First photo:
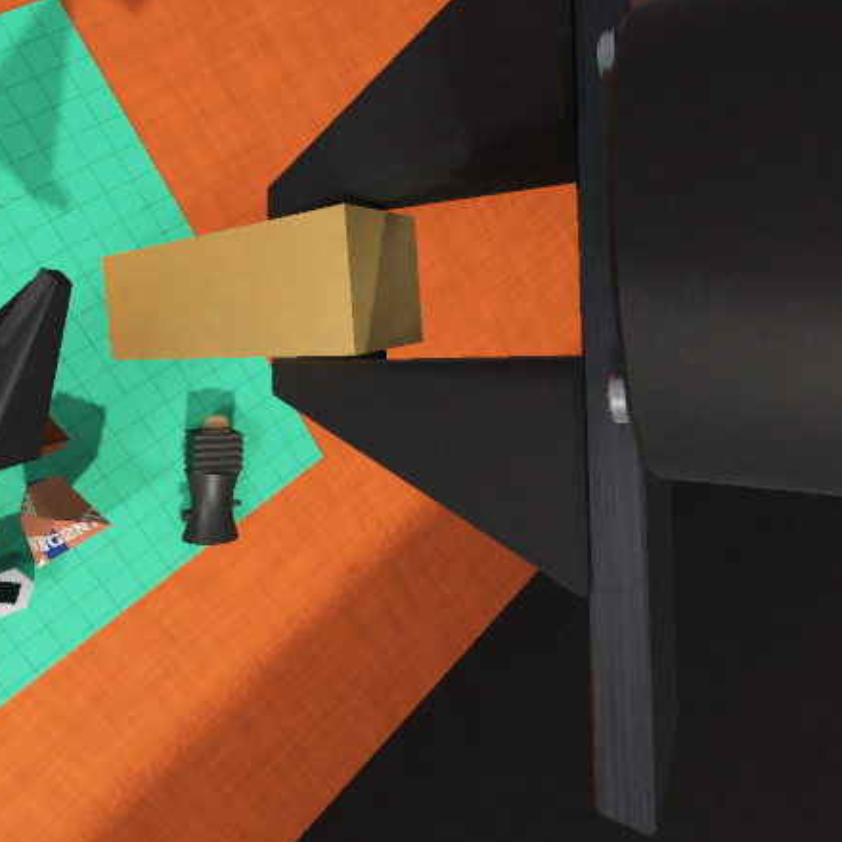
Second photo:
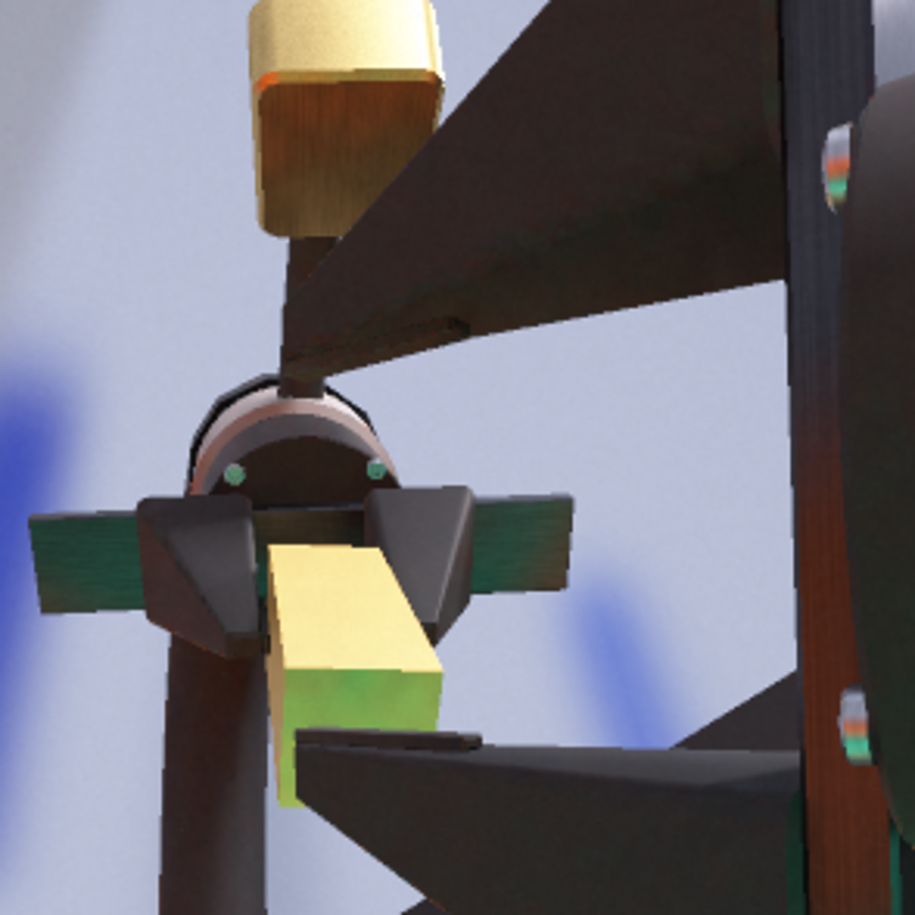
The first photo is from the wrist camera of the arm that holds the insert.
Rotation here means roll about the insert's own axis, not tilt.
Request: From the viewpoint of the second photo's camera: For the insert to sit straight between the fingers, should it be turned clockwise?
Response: No
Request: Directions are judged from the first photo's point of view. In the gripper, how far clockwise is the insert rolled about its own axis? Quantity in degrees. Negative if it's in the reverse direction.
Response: -5
